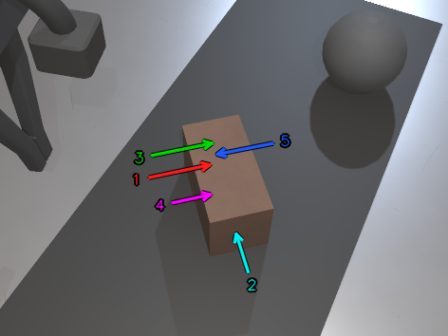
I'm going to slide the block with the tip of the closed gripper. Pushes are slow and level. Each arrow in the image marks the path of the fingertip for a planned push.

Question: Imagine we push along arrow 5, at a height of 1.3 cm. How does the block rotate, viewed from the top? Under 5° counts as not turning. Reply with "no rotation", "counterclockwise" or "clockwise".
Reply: counterclockwise
